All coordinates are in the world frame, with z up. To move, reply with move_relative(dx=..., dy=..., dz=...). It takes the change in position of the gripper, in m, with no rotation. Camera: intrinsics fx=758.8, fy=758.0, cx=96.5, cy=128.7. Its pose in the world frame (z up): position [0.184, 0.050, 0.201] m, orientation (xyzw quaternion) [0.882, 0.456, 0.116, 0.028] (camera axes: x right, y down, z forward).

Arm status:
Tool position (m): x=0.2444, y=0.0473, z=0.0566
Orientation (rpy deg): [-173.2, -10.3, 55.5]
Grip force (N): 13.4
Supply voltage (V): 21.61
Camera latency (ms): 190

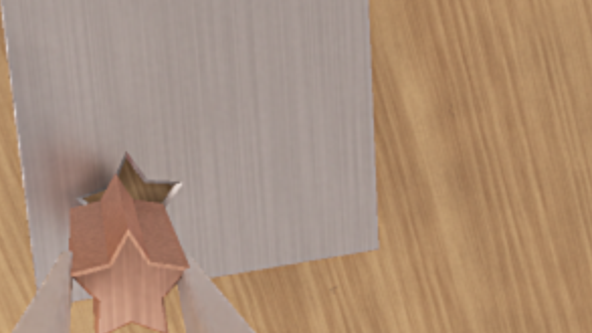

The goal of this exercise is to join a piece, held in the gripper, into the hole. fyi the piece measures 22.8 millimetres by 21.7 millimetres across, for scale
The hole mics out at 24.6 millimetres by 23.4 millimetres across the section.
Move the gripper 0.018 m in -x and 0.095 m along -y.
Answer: move_relative(dx=-0.0180, dy=-0.0950, dz=0.0000)

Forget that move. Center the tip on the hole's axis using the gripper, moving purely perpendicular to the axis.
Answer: move_relative(dx=0.0026, dy=0.0050, dz=0.0000)
